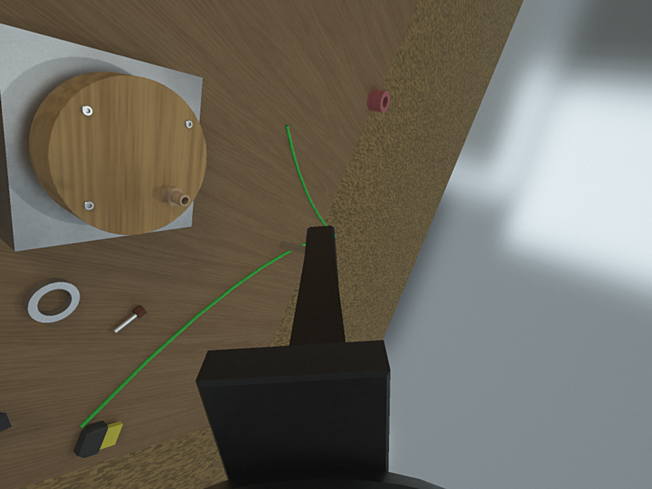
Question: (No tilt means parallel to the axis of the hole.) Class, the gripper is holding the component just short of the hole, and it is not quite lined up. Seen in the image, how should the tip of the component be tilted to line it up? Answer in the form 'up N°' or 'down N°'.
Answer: up 8°
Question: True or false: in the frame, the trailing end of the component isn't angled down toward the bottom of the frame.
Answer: True
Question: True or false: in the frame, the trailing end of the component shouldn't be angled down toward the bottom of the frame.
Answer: False
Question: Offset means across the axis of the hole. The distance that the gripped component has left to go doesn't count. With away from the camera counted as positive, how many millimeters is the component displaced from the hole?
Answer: 1.5 mm
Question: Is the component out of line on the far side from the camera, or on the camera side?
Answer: On the far side from the camera, 1.5 mm.
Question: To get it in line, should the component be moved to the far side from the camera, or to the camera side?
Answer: To the camera side, 1.5 mm.
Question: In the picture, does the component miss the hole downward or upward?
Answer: It misses downward in the picture.
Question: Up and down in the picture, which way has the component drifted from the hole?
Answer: Down
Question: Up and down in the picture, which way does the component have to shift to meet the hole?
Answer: Up
